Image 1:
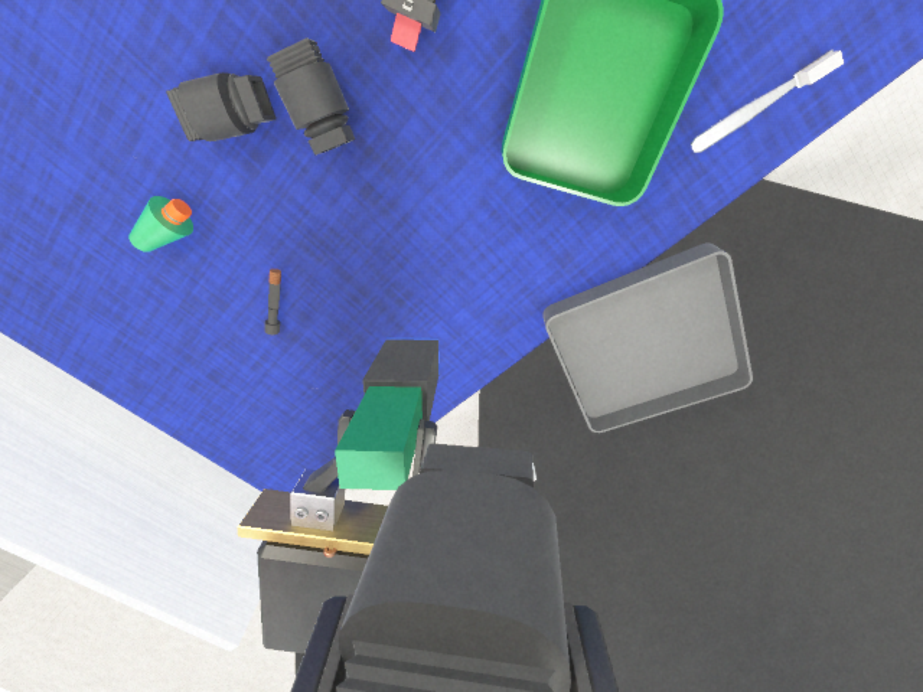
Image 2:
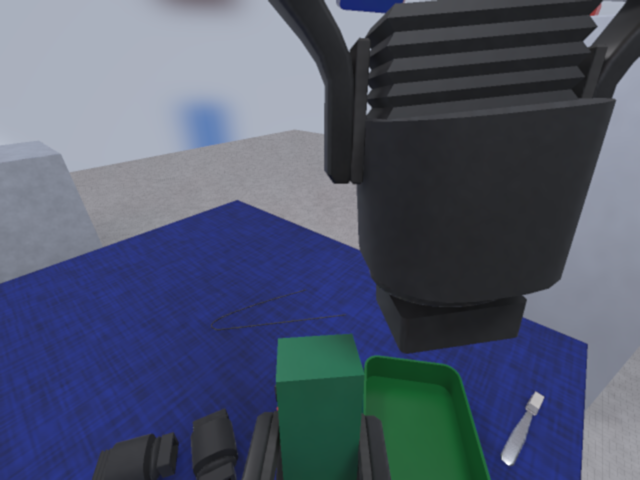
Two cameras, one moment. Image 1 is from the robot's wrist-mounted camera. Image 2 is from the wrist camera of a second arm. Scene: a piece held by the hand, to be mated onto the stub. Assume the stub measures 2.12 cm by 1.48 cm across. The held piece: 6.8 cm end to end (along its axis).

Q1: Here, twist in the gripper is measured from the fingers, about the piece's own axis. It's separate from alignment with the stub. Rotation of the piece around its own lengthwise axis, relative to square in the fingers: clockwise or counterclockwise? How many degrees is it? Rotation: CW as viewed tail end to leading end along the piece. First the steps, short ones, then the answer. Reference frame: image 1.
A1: Across its leading end, its midline runs from (429, 474) to (530, 483)
Square in the fingers, that would run from (429, 474) to (530, 483)
So it's rolled about 0°
Answer: 0°

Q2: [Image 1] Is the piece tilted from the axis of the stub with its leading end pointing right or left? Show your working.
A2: Leading end at (478, 478)
50 mm back along its center line: (452, 669)
If it were straight, that would be at (479, 664)
The difference has a component of 23.6 px left
At about 5.49 px/mm, that's 23.6 / 5.49 = 4.3 mm
Its tail end leans asin(4.3 / 50) = 5° that way, so its leading end points right
Answer: Right

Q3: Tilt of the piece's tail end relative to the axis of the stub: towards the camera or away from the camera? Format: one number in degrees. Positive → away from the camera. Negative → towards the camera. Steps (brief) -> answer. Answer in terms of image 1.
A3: Leading end at (478, 478)
50 mm back along its center line: (452, 669)
If it were straight, that would be at (479, 664)
The difference has a component of 11.0 px away from the camera
At about 3.61 px/mm, that's 11.0 / 3.61 = 3.0 mm
Its tail end leans asin(3.0 / 50) = 3° that way, so its leading end points towards the camera
Answer: 3

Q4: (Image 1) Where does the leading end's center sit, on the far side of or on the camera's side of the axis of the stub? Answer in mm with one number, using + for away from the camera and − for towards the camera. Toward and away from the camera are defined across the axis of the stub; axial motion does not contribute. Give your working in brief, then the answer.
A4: Image 1: leading end at (478, 478), stub at (370, 470)
Image 2: leading end at (438, 315), stub at (318, 355)
Let g be the gap along the axis, d the offset away from image 1's camera, and s the offset to the right in image 1
s ≈ 32.6 mm
In image 1 it looks -7.3 mm out along the axis: 0.65 g + 0.75 d - 0.14 s = -7.3
In image 2 it looks 10.1 mm out along the axis: 0.72 g - 0.69 d - 0.06 s = 10.1
Solving: g = 7.2 mm, d = -9.9 mm
Answer: -9.9
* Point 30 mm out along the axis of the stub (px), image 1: (341, 549)
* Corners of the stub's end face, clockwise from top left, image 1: (334, 450), (403, 452), (405, 490), (339, 488)
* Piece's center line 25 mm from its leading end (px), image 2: (447, 232)
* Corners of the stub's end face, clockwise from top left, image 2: (278, 338), (352, 333), (364, 374), (275, 382)
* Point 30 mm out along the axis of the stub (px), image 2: (317, 250)
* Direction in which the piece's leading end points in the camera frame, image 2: [0.09, 0.90, 0.42]
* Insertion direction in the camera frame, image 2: [0.00, 0.93, 0.37]
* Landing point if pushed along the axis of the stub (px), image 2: (434, 336)
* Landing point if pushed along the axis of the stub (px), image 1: (478, 463)
